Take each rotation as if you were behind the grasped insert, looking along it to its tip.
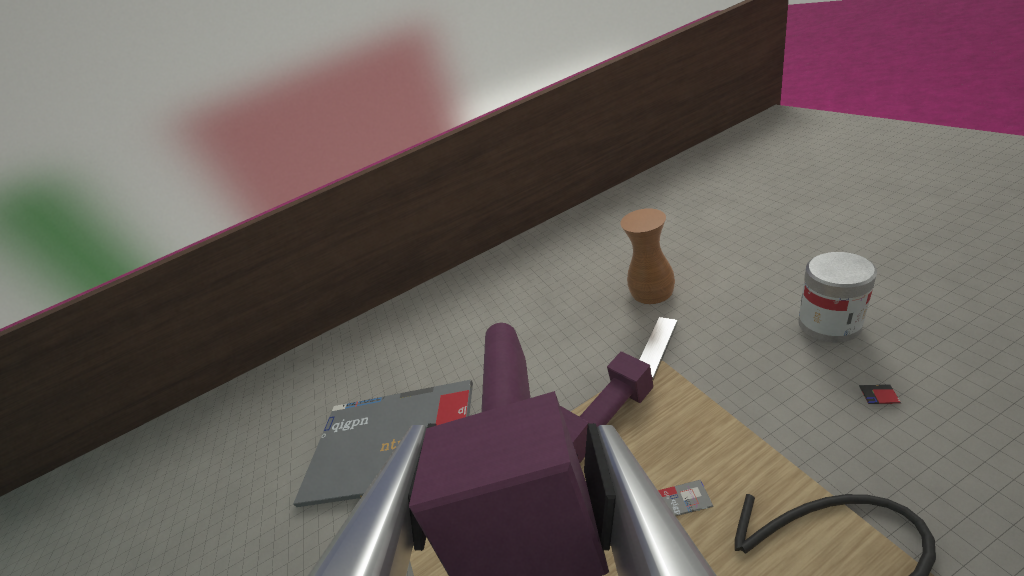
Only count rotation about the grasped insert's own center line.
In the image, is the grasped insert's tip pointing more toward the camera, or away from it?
Away

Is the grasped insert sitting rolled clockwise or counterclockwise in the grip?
Counterclockwise
